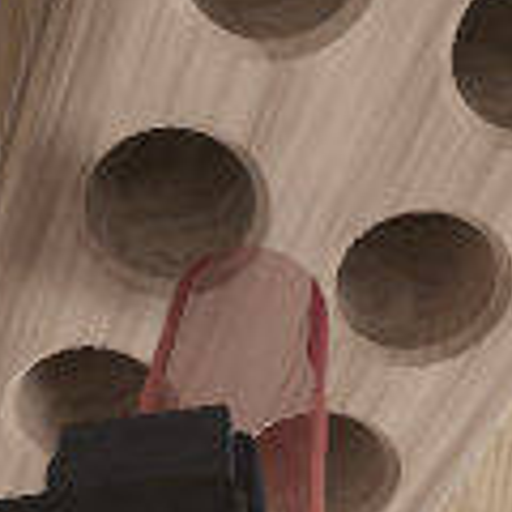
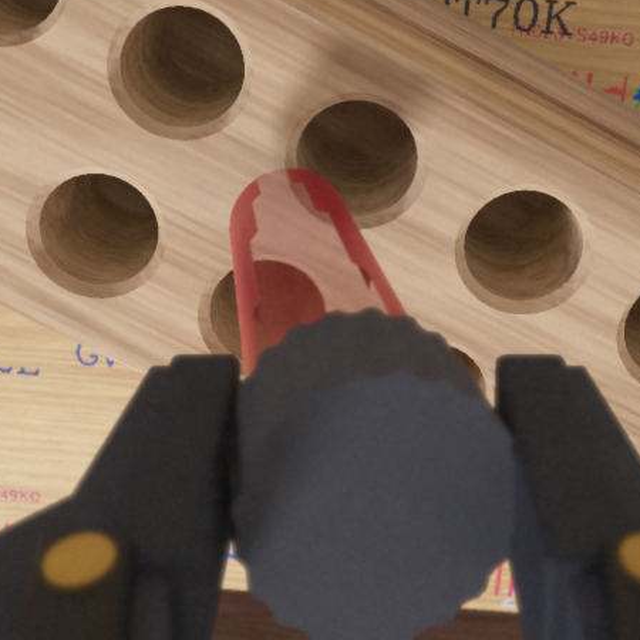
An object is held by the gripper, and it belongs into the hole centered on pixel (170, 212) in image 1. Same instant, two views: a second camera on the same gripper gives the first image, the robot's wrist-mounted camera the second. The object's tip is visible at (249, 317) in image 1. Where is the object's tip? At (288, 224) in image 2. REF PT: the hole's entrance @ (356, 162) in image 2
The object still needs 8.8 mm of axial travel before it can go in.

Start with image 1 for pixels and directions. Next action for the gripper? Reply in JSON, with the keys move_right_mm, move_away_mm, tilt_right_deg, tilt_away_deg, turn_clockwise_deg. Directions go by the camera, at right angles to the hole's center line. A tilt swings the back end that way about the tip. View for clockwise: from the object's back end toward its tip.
{"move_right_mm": -9.2, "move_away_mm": -10.4, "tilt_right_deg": 6, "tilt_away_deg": 10, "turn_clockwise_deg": 0}
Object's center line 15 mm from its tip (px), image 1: (240, 370)
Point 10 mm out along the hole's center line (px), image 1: (170, 253)
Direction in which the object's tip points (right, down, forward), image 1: [0.09, -0.45, 0.89]
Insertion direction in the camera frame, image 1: [-0.02, -0.60, 0.80]
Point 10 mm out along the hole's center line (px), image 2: (355, 182)
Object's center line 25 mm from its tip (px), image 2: (305, 277)
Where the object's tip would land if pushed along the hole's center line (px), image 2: (292, 205)
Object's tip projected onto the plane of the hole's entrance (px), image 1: (245, 280)

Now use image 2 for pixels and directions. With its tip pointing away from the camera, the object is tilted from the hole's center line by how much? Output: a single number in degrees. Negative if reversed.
7
